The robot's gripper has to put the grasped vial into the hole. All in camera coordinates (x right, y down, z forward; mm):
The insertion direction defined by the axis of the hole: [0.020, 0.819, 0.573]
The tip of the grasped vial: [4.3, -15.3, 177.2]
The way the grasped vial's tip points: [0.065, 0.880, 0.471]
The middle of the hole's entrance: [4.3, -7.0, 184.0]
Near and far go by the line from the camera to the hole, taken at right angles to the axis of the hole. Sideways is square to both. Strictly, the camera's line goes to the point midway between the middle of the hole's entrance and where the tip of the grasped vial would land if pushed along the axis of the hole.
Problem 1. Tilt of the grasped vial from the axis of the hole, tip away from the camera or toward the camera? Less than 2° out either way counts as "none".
toward
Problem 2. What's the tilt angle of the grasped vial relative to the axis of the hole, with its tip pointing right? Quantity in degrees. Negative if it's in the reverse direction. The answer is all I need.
2.7
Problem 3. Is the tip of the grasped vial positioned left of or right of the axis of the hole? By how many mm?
right, 0.3 mm
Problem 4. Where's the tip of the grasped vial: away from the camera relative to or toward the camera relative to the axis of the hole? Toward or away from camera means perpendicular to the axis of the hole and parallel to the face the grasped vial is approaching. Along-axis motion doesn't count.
toward
